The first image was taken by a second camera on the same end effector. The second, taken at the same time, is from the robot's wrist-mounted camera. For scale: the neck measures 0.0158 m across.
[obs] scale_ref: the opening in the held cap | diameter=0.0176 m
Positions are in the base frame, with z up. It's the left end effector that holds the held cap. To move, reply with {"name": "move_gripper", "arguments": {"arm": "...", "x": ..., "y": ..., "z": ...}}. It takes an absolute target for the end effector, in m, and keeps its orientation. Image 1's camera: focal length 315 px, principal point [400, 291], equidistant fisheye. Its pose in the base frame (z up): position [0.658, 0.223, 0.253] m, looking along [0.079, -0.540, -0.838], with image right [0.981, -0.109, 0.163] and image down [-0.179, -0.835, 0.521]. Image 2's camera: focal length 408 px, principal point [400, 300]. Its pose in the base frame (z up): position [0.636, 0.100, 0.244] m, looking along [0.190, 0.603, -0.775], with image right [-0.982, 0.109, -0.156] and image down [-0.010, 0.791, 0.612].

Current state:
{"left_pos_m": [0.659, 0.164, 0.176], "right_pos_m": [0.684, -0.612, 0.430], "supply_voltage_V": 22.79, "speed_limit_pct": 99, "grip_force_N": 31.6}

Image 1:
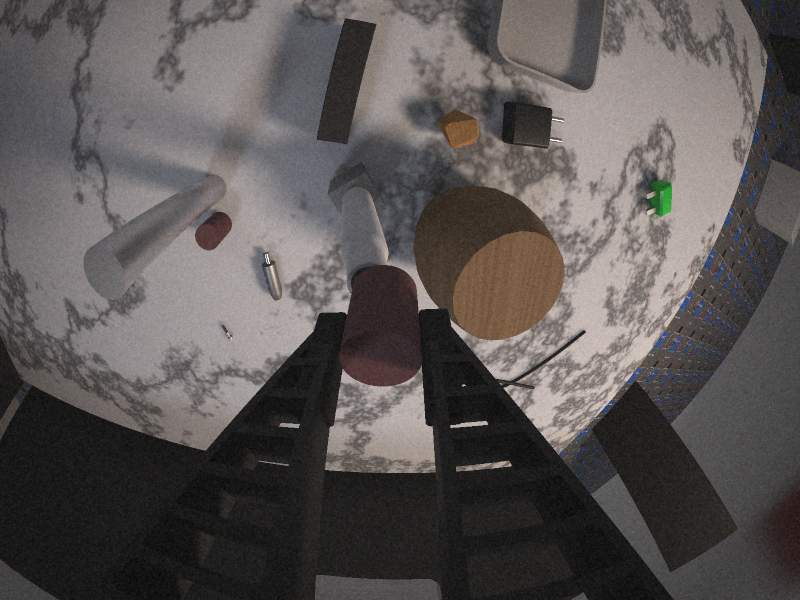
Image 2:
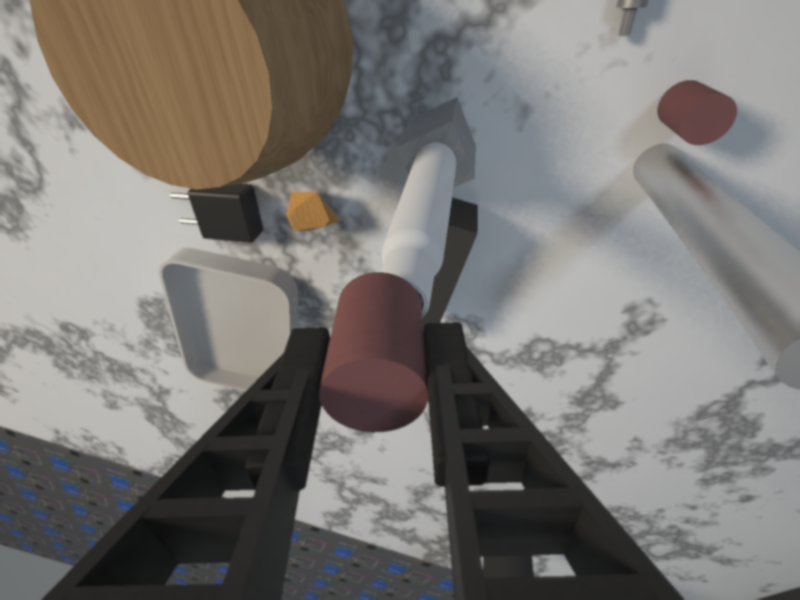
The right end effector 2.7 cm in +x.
{"name": "move_gripper", "arguments": {"arm": "right", "x": 0.711, "y": -0.612, "z": 0.430}}
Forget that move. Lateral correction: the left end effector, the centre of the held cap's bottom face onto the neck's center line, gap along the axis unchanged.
{"name": "move_gripper", "arguments": {"arm": "left", "x": 0.654, "y": 0.166, "z": 0.176}}
